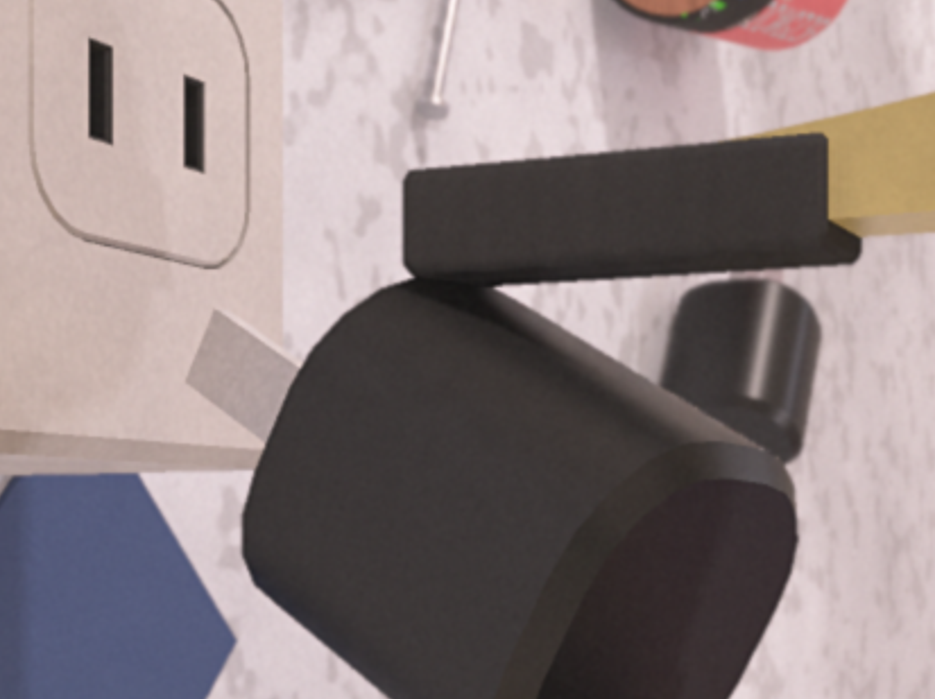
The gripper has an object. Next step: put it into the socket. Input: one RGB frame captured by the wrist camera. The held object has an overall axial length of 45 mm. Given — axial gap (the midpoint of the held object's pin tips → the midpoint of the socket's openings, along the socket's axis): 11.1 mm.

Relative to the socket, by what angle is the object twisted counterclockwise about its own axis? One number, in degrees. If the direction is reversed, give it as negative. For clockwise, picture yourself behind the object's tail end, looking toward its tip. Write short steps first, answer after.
Across its tip, its midline runs from (249, 391) to (279, 319)
Matched to the socket, that would run from (249, 391) to (279, 319)
So it's rolled about 0°
Answer: 0

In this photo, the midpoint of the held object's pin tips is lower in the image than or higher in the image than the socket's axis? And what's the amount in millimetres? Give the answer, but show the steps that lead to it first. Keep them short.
Tip at (264, 355), socket at (149, 108)
Gap along the axis ≈ 11.1 mm
Pushed straight in, it lands at (149, 361)
Its miss has a component of 251.8 px toward the bottom of the picture
Scale that way ≈ 12.4 px/mm
Offset = 251.8 / 12.4 = 20.3 mm
Answer: 20.3 mm lower

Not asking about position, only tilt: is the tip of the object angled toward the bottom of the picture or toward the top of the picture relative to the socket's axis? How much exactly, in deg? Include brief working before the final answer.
Tip at (264, 355)
30 mm back along its center line: (516, 535)
If it were straight, that would be at (615, 339)
The difference has a component of 175.4 px toward the bottom of the picture
At about 13.87 px/mm, that's 175.4 / 13.87 = 12.6 mm
Its tail end leans asin(12.6 / 30) = 25° that way, so its tip points toward the top of the picture
Answer: 25° up

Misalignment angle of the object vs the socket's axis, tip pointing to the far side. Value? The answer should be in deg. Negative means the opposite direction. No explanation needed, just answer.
+21

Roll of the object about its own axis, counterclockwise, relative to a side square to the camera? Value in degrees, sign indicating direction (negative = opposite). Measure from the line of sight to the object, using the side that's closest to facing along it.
+18

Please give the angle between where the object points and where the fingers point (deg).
32

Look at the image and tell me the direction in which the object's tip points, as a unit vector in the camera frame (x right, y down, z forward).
[-0.67, -0.48, 0.56]
